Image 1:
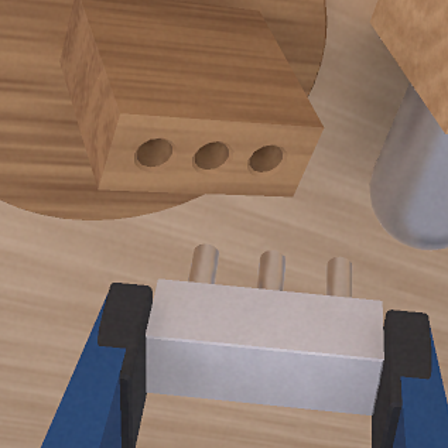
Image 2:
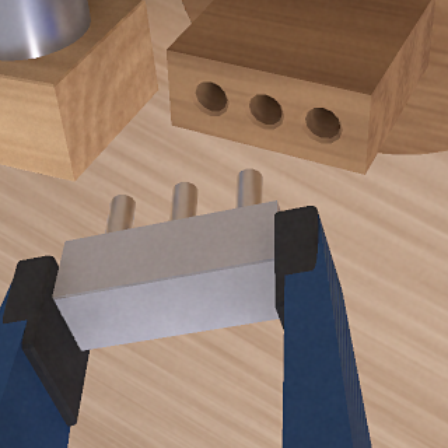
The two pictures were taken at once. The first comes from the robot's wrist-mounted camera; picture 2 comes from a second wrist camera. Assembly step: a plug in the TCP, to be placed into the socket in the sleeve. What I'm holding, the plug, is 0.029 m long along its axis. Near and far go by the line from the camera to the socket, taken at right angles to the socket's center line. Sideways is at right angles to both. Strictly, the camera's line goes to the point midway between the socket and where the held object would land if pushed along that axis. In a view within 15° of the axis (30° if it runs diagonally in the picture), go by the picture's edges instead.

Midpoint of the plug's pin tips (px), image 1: (272, 260)
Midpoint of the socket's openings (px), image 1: (212, 158)
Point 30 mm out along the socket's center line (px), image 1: (259, 267)
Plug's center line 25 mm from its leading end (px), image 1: (263, 360)
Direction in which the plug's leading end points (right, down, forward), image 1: [0.09, -0.61, 0.79]
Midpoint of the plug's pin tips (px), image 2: (185, 191)
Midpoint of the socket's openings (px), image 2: (264, 111)
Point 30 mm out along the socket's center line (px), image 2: (197, 199)
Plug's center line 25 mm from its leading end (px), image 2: (175, 291)
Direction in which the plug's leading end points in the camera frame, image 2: [0.09, -0.61, 0.79]
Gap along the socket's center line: 28.5 mm
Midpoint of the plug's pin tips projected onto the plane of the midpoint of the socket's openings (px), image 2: (249, 109)
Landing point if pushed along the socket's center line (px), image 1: (227, 158)
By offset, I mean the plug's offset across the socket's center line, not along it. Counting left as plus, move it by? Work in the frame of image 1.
2.7 mm
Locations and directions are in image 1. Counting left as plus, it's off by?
-2.7 mm
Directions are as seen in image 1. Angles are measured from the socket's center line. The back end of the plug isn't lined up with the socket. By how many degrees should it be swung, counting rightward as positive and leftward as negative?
+19°
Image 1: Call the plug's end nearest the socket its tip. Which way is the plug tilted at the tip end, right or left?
Right
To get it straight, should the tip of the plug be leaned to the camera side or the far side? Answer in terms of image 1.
Lean it 14° to the camera side.
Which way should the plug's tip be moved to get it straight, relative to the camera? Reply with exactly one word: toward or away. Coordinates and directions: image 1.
toward
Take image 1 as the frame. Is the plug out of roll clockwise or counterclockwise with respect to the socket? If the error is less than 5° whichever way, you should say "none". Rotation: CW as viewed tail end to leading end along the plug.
Counterclockwise
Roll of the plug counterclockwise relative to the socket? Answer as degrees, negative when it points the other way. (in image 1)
+15
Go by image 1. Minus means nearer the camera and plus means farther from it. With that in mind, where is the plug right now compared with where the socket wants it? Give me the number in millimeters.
+1.6 mm
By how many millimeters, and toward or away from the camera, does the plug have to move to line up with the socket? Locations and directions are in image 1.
1.6 mm toward the camera.
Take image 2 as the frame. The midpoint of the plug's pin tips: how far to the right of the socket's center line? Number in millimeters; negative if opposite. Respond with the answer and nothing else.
-2.5
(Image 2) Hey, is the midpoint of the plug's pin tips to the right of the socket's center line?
No
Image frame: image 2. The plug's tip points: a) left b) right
a
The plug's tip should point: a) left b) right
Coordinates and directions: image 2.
b
